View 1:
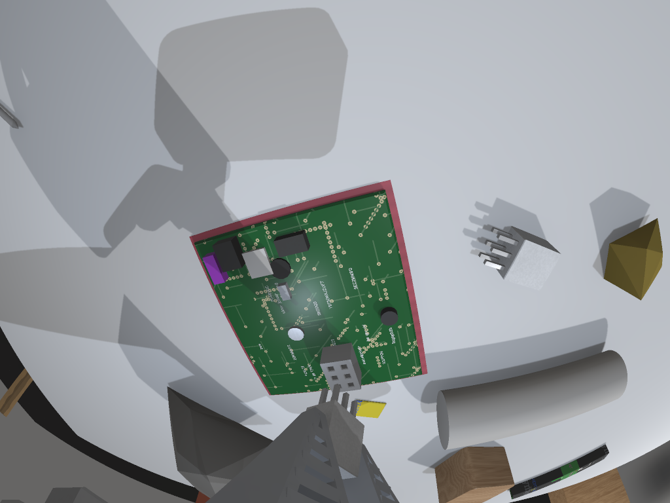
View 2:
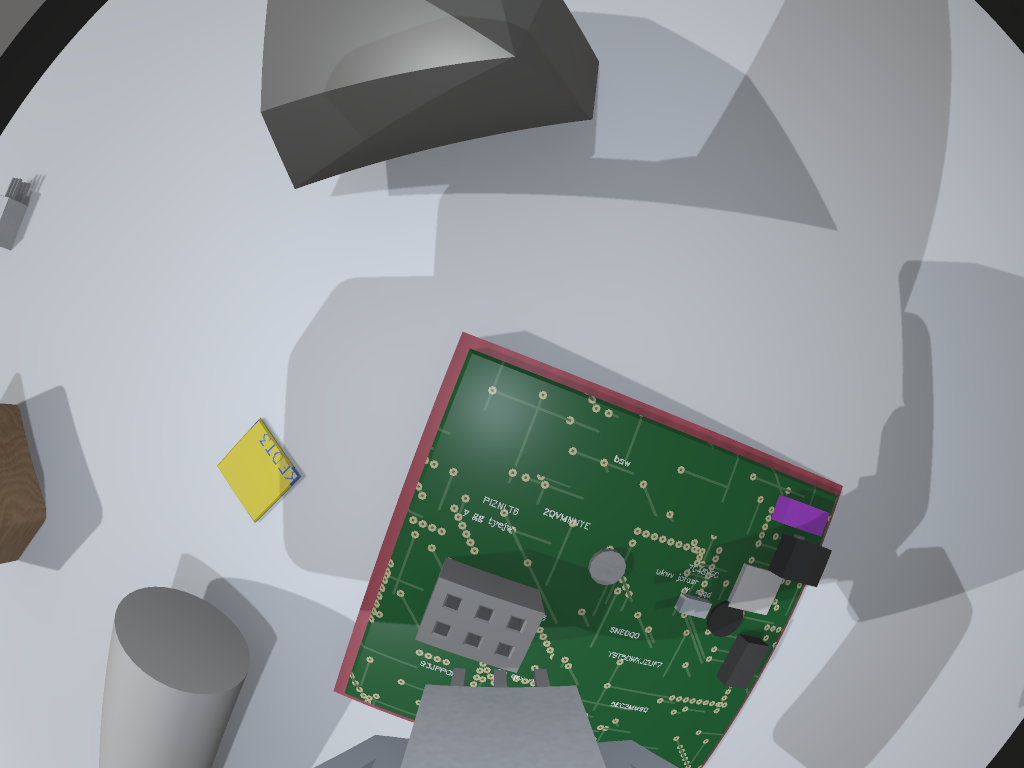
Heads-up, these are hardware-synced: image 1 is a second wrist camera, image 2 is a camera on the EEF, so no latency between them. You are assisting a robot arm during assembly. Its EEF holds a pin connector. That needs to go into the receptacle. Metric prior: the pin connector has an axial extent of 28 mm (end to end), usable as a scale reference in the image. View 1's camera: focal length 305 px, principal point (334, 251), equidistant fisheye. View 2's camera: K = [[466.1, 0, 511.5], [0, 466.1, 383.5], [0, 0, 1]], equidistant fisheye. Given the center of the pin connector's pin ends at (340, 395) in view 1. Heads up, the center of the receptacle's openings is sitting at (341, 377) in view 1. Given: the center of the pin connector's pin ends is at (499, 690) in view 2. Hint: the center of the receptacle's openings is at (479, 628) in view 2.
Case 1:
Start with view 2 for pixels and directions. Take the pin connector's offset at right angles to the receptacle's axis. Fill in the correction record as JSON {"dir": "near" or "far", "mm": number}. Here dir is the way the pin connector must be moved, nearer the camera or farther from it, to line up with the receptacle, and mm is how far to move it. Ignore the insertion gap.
{"dir": "near", "mm": 2.8}

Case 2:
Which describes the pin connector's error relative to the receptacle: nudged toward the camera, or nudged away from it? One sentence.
It's nudged away from the camera.

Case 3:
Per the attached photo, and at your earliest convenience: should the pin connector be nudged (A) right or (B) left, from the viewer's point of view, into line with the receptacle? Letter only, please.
B

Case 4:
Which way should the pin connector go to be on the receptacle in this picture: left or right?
left

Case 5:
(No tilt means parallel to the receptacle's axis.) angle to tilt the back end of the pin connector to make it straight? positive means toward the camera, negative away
-5.2°

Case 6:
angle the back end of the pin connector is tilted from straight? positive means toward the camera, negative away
+5.2°

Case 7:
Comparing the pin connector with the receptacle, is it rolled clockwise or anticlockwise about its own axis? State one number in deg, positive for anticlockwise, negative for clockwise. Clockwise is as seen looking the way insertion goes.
20.1

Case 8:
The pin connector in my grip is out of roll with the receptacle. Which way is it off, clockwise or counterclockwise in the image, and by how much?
Counterclockwise, by 20.1°.
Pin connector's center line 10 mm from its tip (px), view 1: (335, 419)
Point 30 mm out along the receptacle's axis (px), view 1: (334, 443)
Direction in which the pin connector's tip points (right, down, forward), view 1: [0.16, -0.43, 0.89]
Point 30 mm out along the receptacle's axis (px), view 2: (469, 759)
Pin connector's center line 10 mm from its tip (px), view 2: (500, 732)
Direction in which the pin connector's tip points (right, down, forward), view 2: [-0.03, 0.14, 0.99]
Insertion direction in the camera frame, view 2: [-0.03, 0.05, 1.00]
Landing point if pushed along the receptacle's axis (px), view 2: (498, 644)
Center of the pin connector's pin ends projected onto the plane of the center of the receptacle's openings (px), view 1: (342, 369)

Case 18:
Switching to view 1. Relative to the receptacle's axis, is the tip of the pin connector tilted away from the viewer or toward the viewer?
Toward

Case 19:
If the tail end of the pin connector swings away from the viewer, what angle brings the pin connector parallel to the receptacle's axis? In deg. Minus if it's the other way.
-3.3
